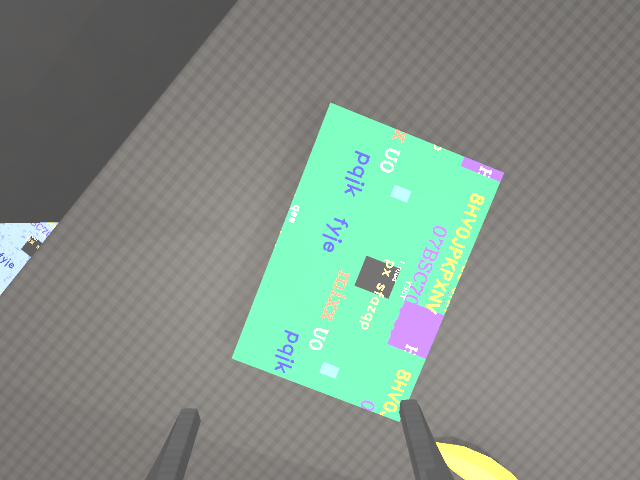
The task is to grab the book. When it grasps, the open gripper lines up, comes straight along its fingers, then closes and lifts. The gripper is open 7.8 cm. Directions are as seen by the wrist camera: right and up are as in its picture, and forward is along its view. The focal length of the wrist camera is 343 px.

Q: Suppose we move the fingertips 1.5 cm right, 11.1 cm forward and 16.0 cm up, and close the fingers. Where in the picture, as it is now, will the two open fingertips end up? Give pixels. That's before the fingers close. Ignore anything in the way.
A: [274, 111] and [383, 107]

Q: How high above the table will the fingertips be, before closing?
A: 1.2 cm

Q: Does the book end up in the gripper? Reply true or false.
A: false
